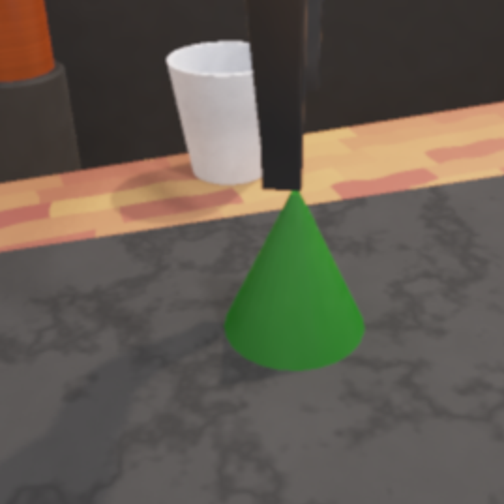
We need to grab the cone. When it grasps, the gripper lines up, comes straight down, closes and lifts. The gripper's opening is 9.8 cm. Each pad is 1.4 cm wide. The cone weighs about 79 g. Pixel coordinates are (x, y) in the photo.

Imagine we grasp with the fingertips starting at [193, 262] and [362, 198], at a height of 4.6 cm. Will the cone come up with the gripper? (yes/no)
no
